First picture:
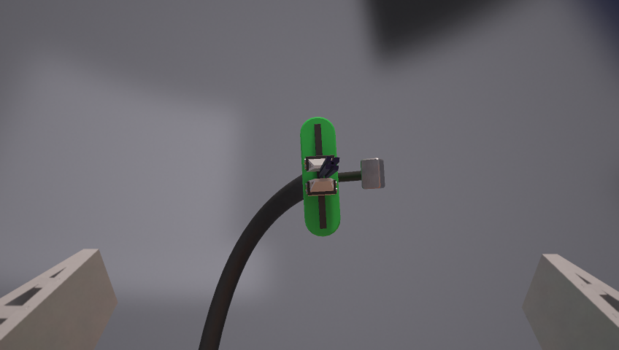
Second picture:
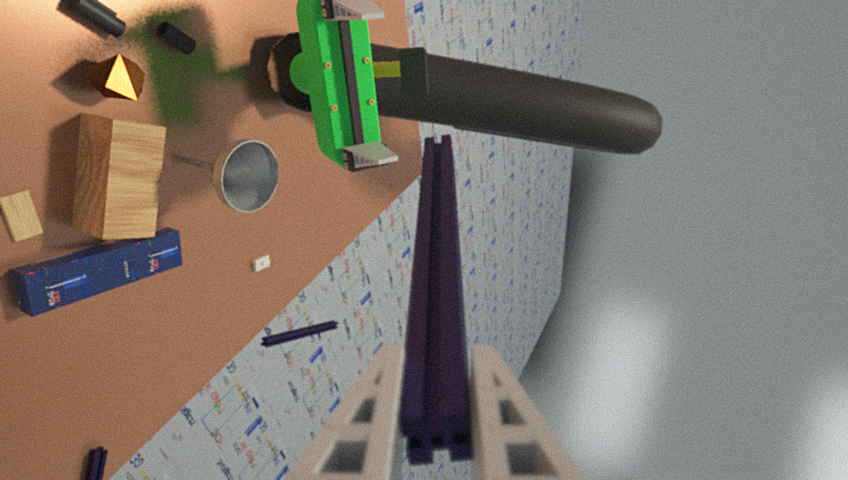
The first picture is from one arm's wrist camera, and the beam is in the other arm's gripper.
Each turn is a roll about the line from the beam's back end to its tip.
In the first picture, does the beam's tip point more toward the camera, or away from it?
Toward
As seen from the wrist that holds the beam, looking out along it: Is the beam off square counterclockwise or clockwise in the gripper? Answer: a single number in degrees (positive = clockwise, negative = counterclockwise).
-9.5
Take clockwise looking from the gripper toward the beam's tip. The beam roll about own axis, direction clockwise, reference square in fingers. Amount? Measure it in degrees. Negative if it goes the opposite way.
-9.5
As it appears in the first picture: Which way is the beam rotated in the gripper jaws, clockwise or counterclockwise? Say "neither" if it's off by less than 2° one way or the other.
Clockwise
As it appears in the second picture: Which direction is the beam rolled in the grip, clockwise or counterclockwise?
Counterclockwise
